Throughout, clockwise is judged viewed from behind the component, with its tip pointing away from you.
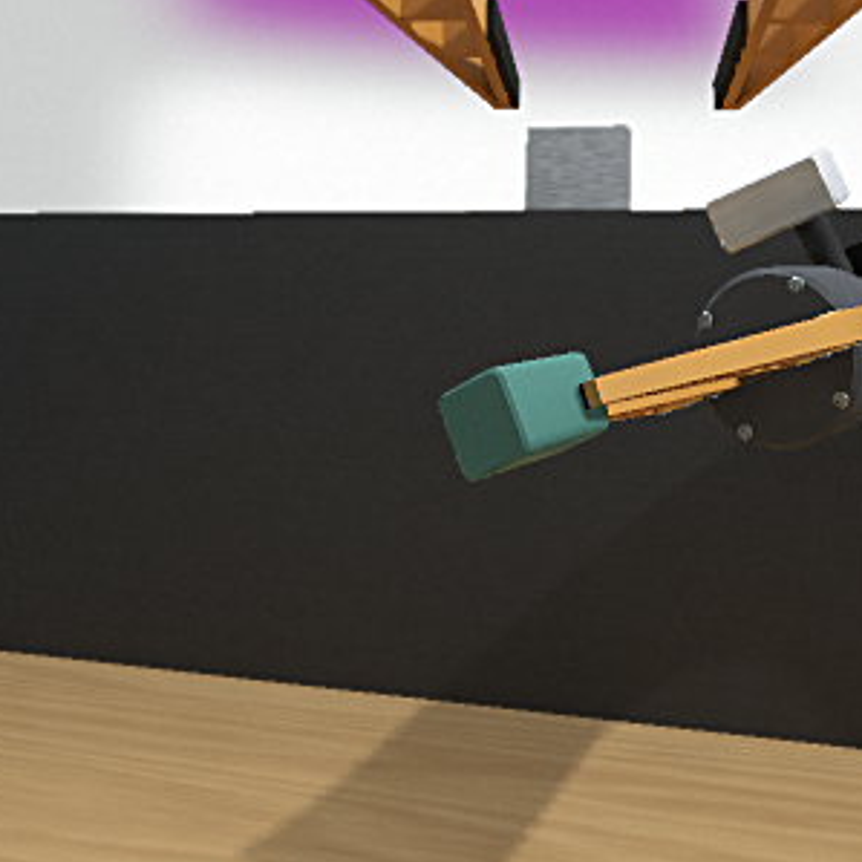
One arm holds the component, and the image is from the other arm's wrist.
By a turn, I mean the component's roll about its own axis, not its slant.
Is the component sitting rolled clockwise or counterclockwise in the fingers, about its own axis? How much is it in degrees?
5° clockwise
